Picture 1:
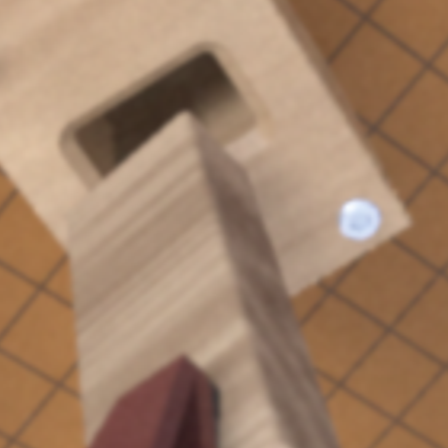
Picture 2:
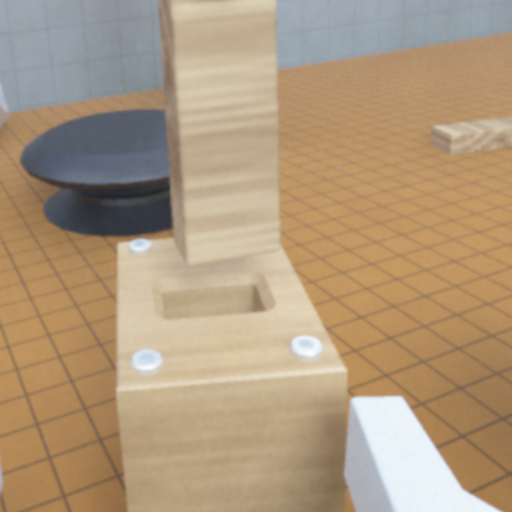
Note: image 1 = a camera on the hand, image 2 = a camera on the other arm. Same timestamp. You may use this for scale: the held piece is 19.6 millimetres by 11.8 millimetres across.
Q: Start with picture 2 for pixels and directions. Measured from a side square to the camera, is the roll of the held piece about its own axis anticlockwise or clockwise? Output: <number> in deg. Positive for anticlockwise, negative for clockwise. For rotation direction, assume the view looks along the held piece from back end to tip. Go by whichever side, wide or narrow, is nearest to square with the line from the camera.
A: 17
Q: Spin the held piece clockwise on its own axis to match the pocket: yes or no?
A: yes
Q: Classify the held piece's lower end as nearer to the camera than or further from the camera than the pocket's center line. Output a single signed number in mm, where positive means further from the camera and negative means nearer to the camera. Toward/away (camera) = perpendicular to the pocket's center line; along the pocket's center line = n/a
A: 2.0
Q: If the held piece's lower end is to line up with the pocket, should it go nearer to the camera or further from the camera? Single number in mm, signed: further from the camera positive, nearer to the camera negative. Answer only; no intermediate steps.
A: -2.0
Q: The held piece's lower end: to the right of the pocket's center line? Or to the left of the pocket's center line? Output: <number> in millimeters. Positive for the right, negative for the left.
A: 3.4
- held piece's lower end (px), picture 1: (157, 194)
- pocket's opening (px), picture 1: (167, 135)
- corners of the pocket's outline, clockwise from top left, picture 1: (69, 140), (211, 52), (264, 131), (125, 216)
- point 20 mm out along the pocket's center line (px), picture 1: (185, 206)
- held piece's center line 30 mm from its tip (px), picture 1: (183, 321)
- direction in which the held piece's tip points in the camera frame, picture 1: [-0.13, -0.42, 0.90]
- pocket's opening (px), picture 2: (211, 294)
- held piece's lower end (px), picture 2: (226, 246)
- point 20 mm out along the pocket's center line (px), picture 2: (207, 204)
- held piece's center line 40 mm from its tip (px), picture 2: (217, 54)
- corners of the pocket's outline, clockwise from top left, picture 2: (160, 283), (255, 275), (267, 306), (164, 314)
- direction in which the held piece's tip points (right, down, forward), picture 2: [0.07, 0.96, 0.28]
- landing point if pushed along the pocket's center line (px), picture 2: (227, 288)
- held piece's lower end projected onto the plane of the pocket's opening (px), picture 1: (149, 160)
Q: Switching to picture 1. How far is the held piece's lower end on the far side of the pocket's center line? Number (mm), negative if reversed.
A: 2.8
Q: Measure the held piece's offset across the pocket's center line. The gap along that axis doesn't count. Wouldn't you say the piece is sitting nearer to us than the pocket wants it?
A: No
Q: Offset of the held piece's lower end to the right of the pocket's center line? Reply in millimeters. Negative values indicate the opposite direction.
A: -2.8
